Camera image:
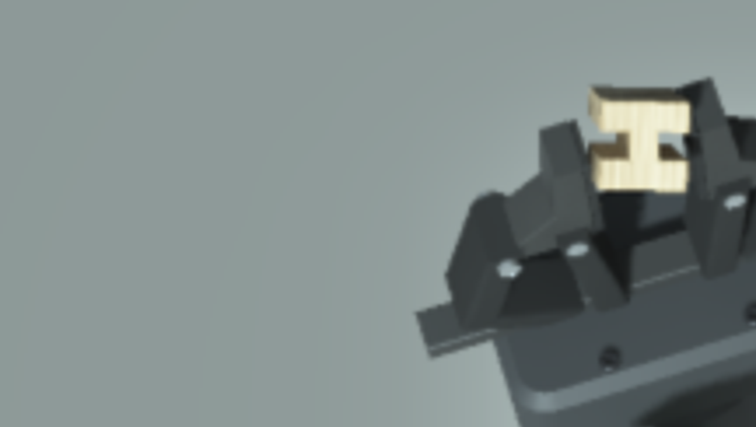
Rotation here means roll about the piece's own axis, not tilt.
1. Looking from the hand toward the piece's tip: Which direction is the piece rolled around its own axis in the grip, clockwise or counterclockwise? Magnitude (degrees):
Counterclockwise, 18°
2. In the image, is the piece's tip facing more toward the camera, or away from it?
Toward
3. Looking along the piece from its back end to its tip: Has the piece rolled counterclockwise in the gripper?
Yes
